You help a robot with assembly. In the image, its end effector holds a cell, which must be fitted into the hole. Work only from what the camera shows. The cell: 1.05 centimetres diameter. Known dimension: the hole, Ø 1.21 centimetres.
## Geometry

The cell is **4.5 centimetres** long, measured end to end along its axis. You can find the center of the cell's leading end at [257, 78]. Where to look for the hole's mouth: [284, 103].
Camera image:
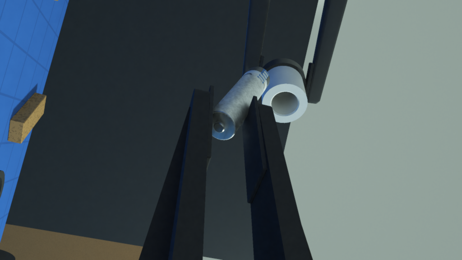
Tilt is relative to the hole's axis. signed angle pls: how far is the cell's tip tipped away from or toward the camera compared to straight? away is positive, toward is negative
+8°
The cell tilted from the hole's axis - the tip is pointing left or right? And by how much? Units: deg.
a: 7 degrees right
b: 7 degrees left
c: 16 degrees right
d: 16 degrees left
c
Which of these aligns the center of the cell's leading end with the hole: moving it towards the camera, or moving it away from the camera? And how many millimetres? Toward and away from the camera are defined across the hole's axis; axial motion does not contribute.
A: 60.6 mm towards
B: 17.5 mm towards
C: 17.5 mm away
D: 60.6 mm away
C
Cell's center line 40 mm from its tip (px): [224, 120]
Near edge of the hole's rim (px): [283, 92]
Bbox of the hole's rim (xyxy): [271, 92, 298, 115]
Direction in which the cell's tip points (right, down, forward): [0.33, -0.46, 0.82]
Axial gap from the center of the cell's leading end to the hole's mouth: 6.4 mm
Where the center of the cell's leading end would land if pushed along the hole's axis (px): [257, 71]
